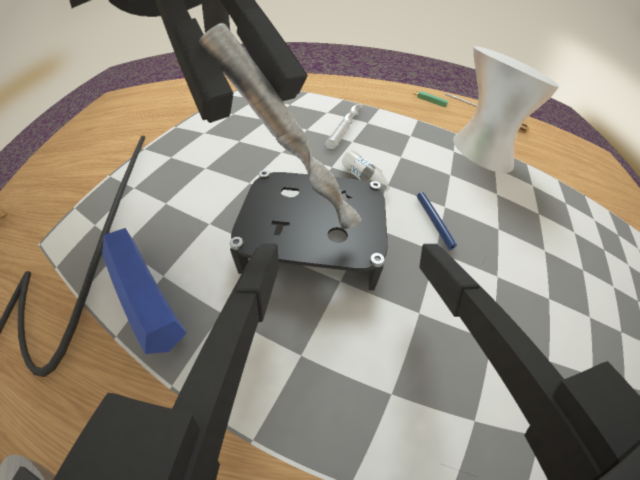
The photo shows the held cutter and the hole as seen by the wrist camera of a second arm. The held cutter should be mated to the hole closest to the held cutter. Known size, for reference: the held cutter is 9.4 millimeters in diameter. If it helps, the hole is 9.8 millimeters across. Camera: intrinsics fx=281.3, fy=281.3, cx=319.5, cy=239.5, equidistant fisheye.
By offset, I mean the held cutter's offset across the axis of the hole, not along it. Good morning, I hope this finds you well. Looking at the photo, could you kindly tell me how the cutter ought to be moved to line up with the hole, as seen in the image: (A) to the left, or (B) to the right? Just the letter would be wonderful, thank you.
A

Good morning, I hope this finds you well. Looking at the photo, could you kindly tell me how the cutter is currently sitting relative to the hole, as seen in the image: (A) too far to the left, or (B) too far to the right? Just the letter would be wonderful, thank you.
B

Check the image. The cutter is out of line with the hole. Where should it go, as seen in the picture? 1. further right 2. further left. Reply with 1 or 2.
2

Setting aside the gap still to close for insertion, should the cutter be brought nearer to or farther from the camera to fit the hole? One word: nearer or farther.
farther

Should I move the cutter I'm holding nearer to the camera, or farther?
I should move it farther.

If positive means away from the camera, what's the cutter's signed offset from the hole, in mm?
-2.8 mm

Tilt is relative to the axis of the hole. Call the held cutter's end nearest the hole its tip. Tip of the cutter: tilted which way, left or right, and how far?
32° to the right

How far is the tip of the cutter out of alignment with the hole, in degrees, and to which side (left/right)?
32 degrees, right

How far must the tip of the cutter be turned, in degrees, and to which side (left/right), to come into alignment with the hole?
32 degrees, left
